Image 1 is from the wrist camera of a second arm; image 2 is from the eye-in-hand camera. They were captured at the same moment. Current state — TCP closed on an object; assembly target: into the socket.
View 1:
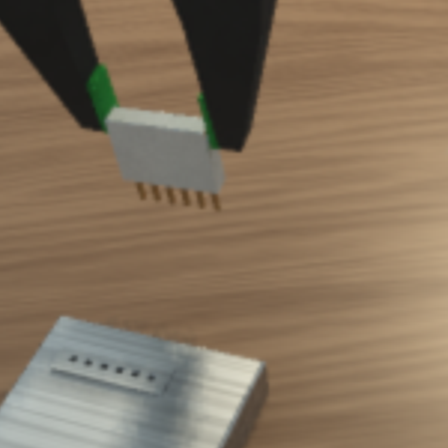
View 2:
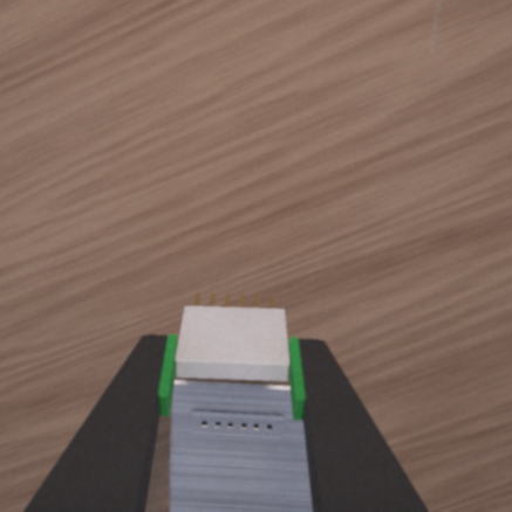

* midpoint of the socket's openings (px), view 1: (111, 367)
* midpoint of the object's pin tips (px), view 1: (180, 203)
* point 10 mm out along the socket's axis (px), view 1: (103, 332)
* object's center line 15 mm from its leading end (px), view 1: (167, 155)
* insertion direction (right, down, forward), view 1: [0.00, 0.67, 0.74]
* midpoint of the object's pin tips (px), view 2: (235, 296)
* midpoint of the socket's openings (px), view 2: (237, 425)
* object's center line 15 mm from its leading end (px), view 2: (233, 336)
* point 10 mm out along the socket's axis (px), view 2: (237, 451)
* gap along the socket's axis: 8 mm
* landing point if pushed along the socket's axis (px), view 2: (235, 281)
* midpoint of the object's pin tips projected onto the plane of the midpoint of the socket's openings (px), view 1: (184, 231)

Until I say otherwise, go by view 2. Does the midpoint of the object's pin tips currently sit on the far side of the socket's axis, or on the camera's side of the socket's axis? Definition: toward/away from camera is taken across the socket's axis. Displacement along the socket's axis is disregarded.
camera's side

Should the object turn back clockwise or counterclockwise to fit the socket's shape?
clockwise

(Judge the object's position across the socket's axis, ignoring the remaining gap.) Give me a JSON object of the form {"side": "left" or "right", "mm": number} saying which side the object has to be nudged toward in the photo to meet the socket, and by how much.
{"side": "right", "mm": 1}

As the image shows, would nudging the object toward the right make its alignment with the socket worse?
No

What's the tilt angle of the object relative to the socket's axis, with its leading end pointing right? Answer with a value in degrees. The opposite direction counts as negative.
1

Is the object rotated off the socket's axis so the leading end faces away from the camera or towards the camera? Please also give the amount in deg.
9° towards
